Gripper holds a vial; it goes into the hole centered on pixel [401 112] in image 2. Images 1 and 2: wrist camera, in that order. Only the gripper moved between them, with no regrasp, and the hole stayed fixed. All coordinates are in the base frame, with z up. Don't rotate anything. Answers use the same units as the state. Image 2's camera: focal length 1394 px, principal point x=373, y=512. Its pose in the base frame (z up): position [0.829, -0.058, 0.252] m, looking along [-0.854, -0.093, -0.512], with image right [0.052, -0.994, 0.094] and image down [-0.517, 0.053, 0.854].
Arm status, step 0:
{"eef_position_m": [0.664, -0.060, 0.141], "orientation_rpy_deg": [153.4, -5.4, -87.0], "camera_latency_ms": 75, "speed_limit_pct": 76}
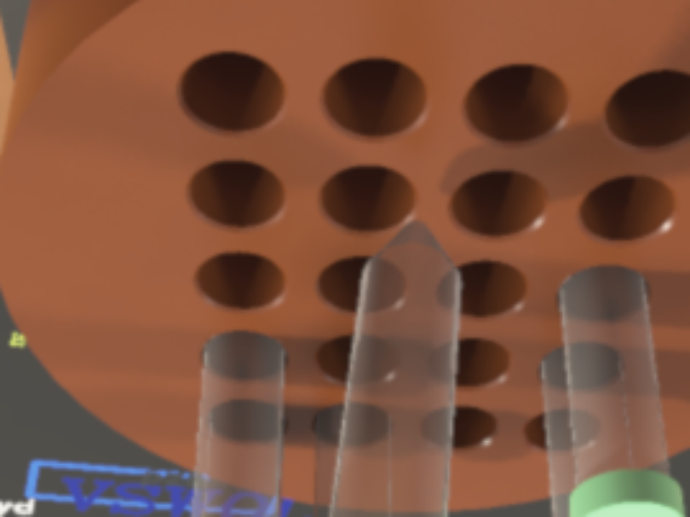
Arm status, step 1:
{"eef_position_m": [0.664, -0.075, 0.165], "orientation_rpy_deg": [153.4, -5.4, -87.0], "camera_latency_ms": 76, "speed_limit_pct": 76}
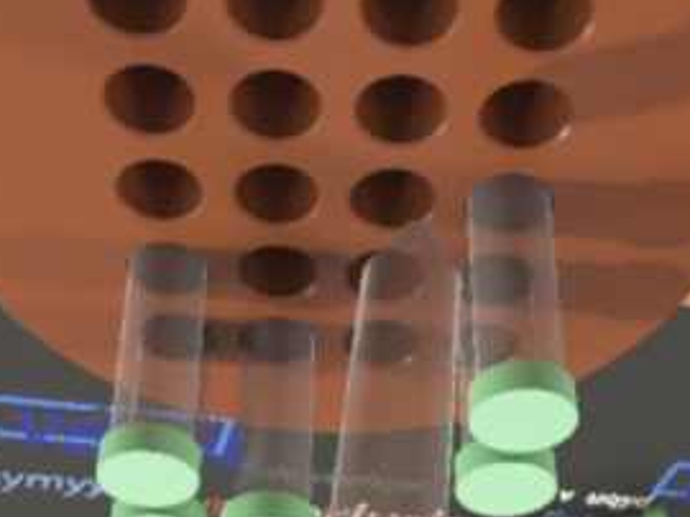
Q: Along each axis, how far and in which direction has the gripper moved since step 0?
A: [0.000, -0.015, 0.024]
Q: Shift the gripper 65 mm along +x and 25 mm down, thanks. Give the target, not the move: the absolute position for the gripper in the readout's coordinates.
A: [0.729, -0.075, 0.140]
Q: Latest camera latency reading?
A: 76 ms
